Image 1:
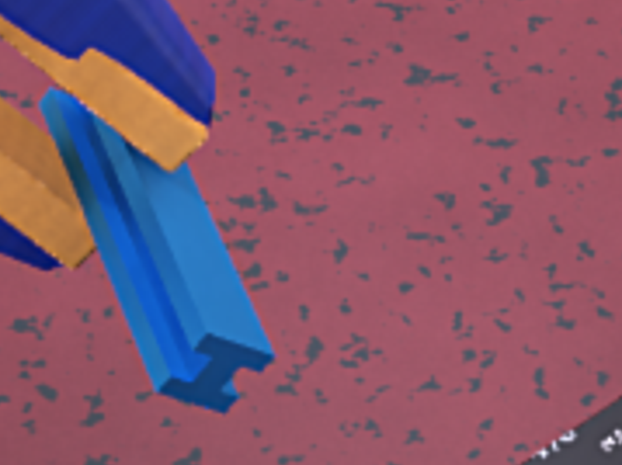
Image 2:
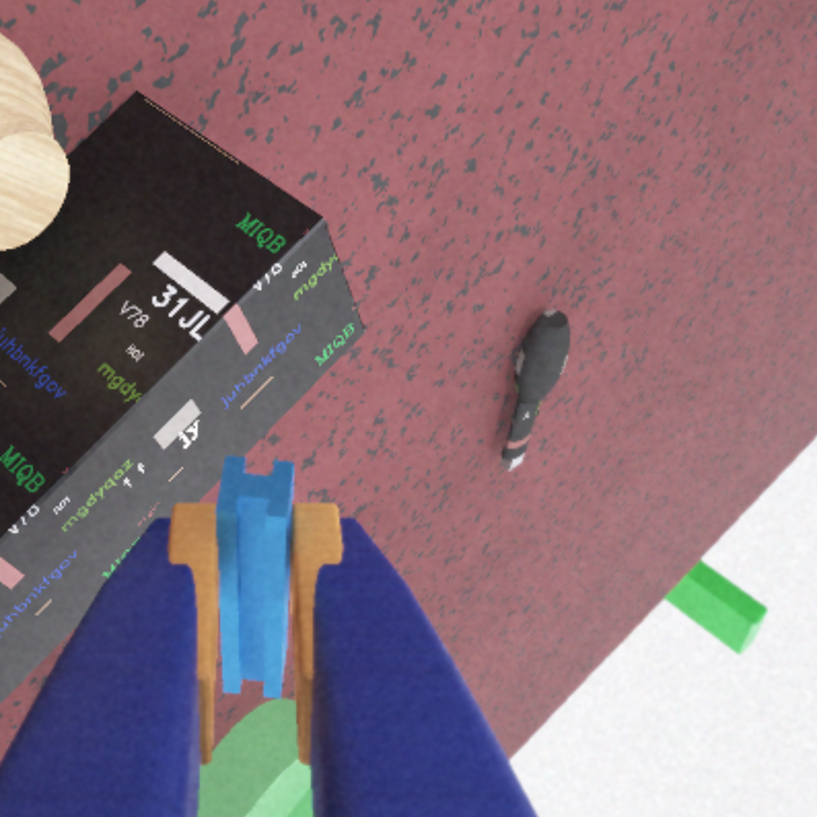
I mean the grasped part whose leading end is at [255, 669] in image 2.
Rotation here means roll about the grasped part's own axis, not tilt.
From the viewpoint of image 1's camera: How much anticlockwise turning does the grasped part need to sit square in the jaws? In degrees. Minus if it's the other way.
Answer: -7
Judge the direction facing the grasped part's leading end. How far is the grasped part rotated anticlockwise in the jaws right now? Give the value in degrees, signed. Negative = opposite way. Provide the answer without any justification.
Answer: +7
